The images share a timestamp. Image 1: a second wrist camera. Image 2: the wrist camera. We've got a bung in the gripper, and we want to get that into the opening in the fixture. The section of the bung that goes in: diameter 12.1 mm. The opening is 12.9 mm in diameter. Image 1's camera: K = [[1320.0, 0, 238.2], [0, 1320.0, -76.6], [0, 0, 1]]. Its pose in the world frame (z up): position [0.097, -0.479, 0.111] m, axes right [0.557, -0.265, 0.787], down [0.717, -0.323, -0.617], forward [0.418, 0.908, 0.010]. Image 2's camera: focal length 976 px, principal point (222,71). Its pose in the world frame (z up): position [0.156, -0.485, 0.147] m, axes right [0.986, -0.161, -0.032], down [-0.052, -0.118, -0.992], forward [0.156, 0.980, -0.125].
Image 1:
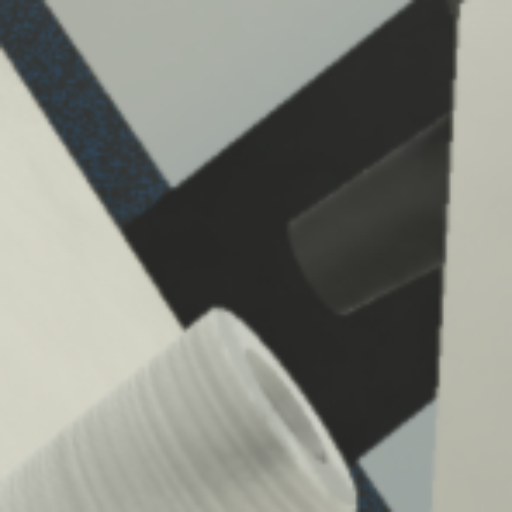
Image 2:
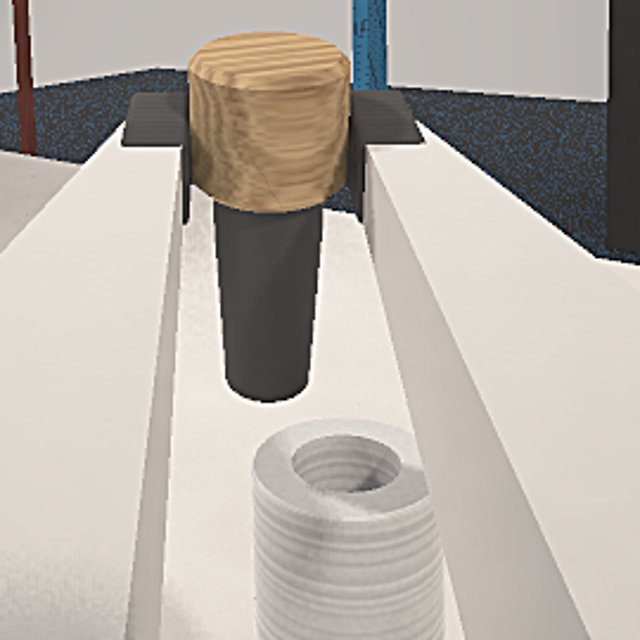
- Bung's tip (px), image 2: (267,375)
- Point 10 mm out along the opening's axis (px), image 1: (367,340)
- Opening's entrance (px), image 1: (286,404)
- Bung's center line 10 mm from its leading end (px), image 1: (405,215)
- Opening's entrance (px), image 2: (346,462)

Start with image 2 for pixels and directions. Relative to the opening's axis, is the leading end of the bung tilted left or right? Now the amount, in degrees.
Left, 2 degrees
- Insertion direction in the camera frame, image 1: [-0.79, 0.62, -0.01]
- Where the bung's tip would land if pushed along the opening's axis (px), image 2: (269,460)
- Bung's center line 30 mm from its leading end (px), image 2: (268,140)
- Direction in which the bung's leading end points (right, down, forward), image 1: [-0.82, 0.54, 0.19]
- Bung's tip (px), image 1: (317,267)

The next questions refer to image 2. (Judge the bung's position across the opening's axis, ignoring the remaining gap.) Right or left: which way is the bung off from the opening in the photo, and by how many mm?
Left, 9.0 mm
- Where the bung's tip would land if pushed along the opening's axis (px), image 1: (229,337)

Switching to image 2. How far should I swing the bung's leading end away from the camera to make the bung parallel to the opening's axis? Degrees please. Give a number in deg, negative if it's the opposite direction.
-12
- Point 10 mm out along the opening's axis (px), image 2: (344,381)
